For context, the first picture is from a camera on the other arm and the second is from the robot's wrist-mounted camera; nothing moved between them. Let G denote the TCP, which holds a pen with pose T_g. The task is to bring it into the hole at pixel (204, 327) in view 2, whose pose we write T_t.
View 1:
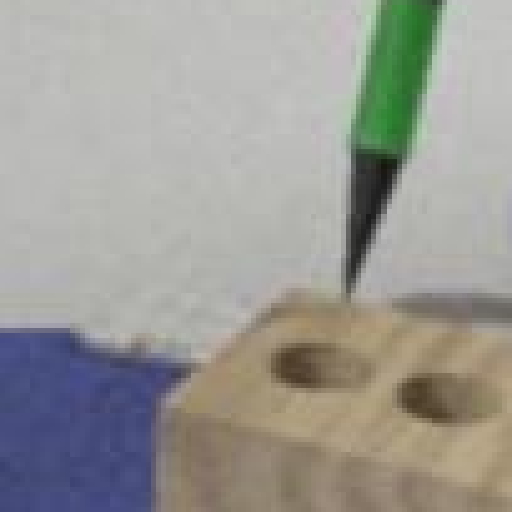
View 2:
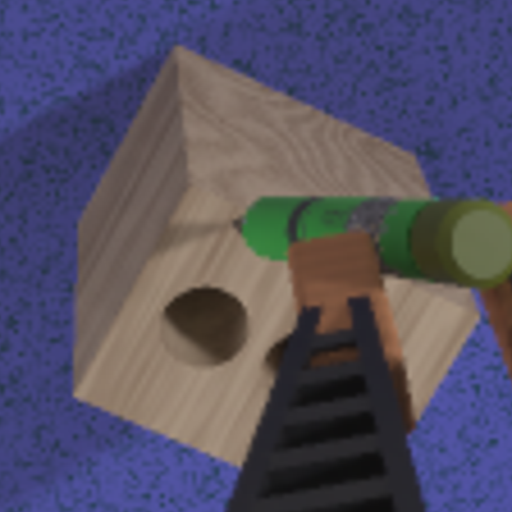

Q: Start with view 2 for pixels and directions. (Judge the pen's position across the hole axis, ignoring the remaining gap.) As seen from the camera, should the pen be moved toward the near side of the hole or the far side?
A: far

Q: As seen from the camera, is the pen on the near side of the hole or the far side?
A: near

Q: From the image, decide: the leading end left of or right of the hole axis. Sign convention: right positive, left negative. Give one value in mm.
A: 5.9

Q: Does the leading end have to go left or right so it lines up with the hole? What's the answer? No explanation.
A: Left

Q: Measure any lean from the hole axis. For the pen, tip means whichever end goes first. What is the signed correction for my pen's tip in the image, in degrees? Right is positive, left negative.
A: 14°

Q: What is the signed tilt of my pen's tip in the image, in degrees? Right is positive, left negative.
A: -14°

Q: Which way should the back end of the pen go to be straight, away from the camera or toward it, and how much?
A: Away from the camera, 25 degrees.

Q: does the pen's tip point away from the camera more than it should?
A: yes
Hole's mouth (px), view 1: (320, 366)
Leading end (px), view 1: (345, 300)
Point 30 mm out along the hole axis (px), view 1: (333, 133)
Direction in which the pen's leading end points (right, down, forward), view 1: [-0.22, 0.97, -0.09]
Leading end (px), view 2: (233, 224)
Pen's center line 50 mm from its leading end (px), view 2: (348, 233)
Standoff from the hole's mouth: 1.0 mm
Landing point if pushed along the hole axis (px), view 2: (232, 221)
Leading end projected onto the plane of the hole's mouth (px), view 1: (345, 307)
